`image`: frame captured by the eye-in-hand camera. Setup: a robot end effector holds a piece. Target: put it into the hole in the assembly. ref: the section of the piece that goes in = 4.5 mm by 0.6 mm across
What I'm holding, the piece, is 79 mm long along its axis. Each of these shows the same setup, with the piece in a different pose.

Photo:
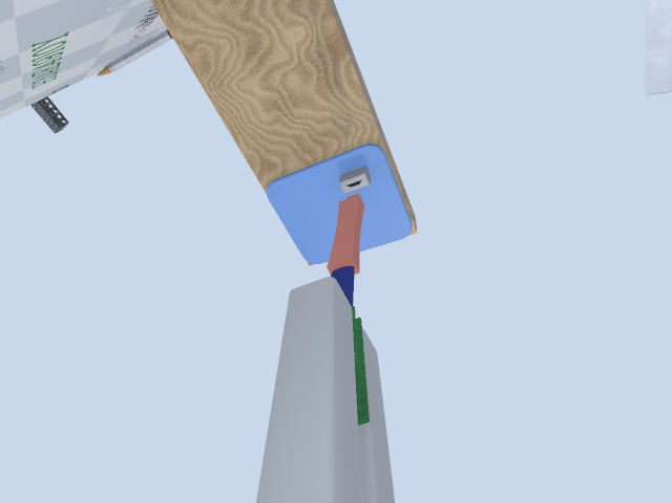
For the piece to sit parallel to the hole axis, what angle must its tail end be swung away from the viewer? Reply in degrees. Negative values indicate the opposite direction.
0
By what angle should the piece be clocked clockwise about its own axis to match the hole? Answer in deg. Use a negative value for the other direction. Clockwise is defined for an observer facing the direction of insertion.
0
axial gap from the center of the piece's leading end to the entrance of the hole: 8.7 mm

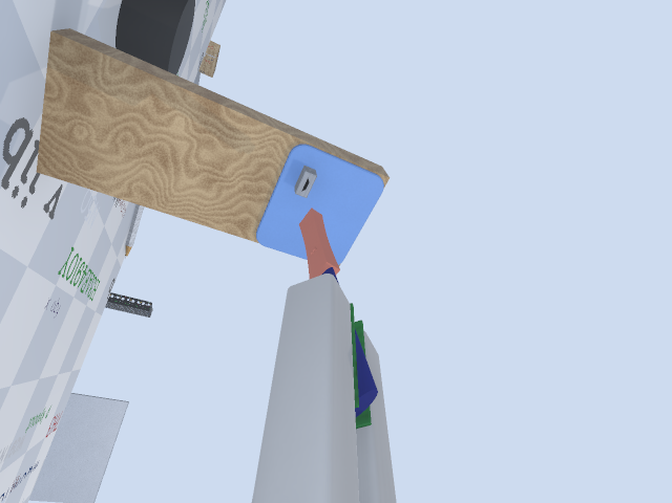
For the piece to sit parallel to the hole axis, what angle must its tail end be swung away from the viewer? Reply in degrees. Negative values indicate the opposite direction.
3
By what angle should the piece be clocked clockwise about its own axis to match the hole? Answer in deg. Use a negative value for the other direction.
-13
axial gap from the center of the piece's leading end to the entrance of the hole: 19.8 mm

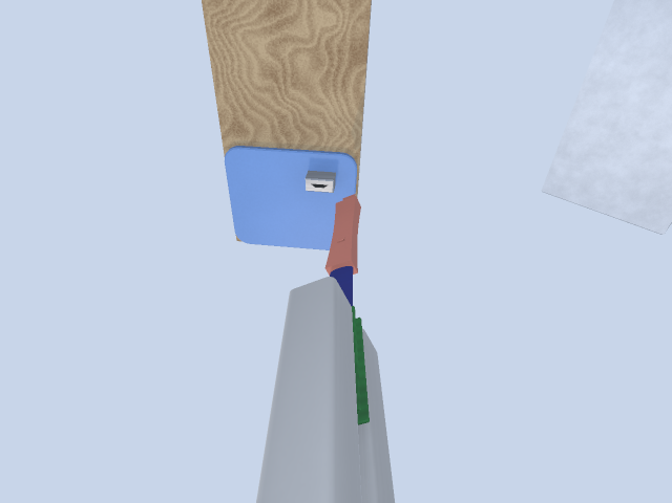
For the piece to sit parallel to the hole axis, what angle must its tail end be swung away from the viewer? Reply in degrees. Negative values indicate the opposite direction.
1
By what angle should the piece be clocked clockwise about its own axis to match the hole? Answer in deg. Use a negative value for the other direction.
26
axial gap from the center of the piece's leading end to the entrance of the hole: 5.6 mm

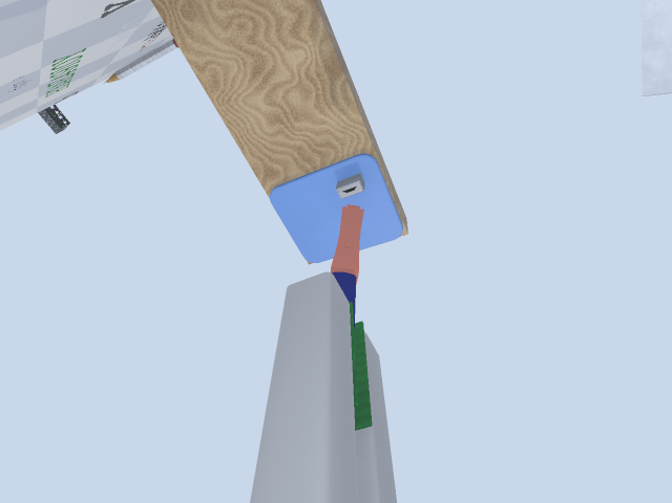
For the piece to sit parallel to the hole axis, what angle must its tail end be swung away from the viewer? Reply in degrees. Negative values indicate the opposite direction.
3
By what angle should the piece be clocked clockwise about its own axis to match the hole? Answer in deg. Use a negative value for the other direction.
-31
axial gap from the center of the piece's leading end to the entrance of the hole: 19.6 mm
